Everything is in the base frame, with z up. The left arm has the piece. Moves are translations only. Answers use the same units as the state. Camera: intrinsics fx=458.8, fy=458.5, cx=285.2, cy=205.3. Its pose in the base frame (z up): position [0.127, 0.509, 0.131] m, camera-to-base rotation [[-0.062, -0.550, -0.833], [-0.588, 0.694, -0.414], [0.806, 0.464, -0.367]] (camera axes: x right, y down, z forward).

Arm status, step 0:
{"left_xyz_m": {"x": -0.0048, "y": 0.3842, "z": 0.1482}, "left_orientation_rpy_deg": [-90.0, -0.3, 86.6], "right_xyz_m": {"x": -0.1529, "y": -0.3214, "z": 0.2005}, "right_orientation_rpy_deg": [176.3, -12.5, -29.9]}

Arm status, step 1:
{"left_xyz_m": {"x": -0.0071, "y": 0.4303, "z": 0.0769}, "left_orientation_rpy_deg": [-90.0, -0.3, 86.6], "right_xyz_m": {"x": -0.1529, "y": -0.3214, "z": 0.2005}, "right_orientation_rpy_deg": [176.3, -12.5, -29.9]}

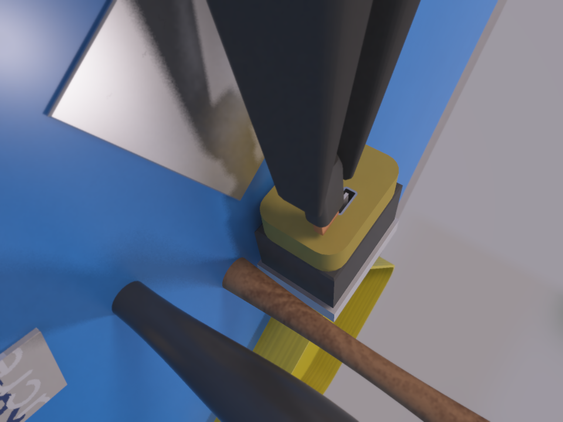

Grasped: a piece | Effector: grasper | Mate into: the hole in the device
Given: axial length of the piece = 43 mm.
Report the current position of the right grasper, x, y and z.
{"x": -0.1529, "y": -0.3214, "z": 0.2005}
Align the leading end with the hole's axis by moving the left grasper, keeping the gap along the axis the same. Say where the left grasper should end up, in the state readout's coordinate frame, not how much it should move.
{"x": -0.0069, "y": 0.4157, "z": 0.0758}
